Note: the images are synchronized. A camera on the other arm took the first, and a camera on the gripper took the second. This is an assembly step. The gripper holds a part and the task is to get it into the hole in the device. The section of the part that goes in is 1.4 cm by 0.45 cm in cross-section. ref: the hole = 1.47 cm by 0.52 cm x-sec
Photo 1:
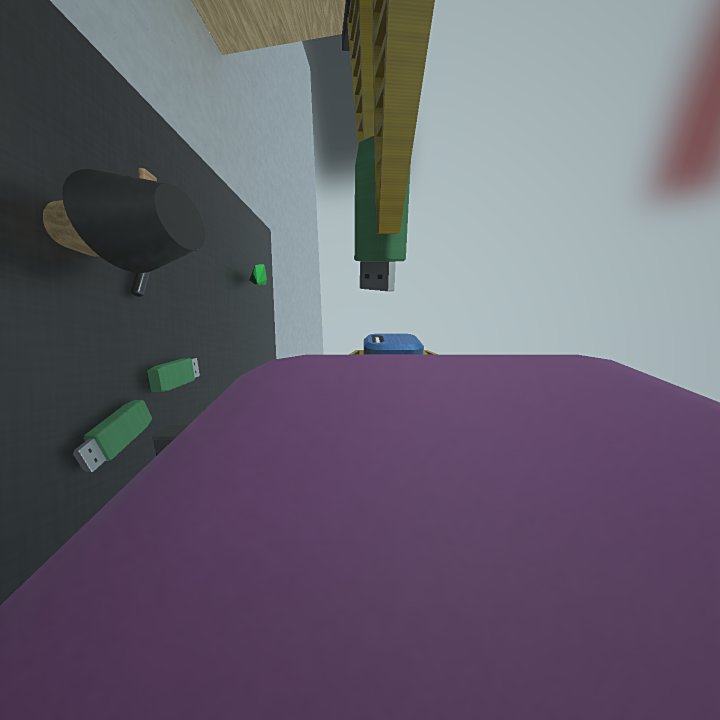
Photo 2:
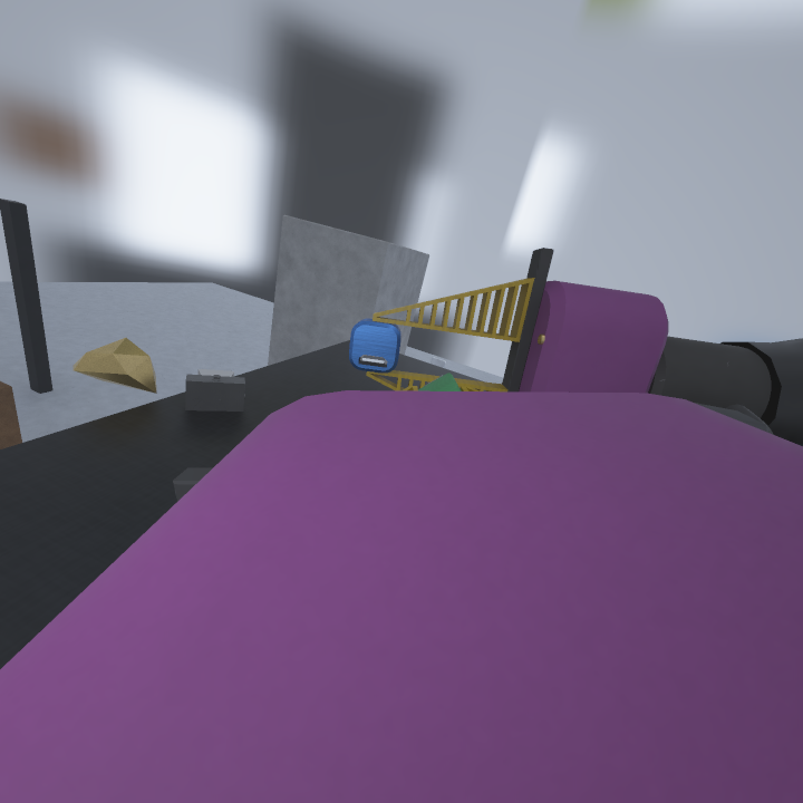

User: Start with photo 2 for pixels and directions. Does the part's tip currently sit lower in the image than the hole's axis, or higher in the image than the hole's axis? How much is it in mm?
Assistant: 6 mm lower
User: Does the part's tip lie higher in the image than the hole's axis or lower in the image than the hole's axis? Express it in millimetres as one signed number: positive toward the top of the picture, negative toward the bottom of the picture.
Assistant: -6
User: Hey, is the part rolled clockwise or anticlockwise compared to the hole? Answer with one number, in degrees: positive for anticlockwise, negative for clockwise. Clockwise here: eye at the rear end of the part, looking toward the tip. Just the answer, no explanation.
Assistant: 39
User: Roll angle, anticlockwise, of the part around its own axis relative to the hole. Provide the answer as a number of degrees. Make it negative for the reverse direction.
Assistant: 39
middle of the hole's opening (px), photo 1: (377, 338)
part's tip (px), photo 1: (378, 289)
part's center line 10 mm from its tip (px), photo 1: (379, 257)
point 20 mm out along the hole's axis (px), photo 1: (378, 292)
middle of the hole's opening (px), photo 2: (373, 360)
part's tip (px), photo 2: (435, 384)
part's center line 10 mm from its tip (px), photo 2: (437, 390)
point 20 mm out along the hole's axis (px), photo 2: (369, 369)
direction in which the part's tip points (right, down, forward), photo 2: [0.02, -0.29, 0.96]
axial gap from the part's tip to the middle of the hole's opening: 23 mm
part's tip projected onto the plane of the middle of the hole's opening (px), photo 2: (432, 372)
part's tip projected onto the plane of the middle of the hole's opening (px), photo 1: (377, 358)
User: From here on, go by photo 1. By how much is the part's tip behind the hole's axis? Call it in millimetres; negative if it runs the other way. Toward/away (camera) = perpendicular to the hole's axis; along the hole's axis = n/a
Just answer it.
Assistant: -31
